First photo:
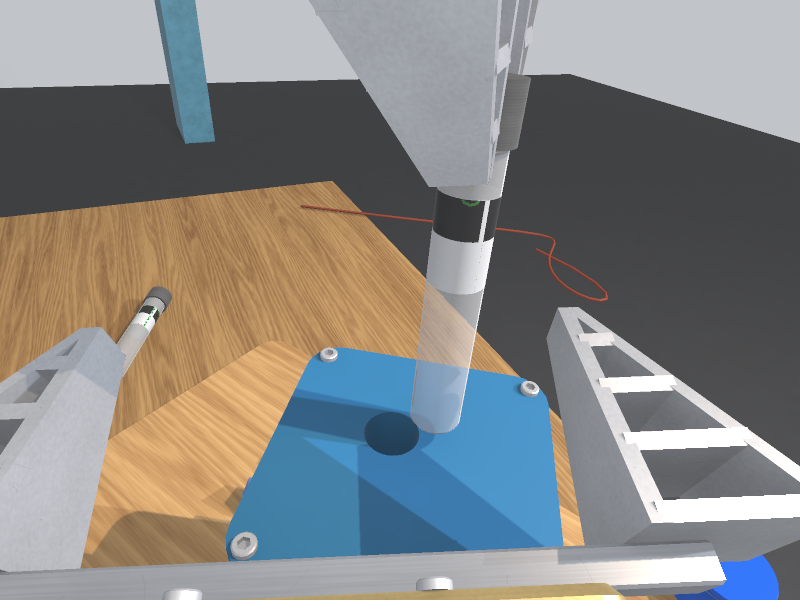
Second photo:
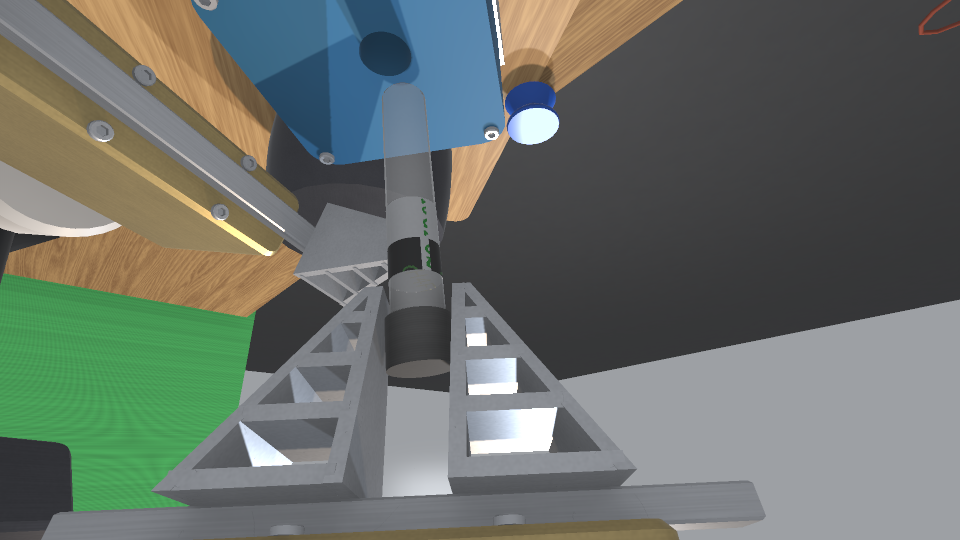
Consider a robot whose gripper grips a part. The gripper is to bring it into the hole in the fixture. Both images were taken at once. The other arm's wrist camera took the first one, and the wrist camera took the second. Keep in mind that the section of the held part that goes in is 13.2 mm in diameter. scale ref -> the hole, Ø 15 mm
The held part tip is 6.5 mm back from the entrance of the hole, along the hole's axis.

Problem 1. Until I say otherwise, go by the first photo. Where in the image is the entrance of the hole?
(391,432)
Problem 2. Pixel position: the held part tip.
(434,417)
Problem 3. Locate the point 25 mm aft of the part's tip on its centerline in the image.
(446,340)
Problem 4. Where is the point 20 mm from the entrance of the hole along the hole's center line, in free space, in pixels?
(396,379)
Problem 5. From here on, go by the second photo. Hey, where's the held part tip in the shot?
(403,98)
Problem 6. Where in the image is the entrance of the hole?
(385,55)
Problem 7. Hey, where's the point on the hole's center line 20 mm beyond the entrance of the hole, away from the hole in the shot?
(381,106)
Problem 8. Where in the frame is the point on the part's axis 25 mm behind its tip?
(407,162)
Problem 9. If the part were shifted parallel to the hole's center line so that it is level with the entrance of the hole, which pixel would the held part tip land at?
(404,83)
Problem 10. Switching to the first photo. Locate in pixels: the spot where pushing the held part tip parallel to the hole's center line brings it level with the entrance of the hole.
(431,434)
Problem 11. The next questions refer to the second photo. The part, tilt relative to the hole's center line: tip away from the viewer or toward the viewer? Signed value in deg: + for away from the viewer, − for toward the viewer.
2
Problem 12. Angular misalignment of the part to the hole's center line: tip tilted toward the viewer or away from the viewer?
Away
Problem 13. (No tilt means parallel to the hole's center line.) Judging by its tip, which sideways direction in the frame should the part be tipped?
Right
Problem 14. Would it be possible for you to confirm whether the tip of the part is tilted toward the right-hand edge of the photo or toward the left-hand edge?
It is tilted toward the left-hand edge.
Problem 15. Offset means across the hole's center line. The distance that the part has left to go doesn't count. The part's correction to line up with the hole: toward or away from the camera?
Toward
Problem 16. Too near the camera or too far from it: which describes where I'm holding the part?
Too far from it.
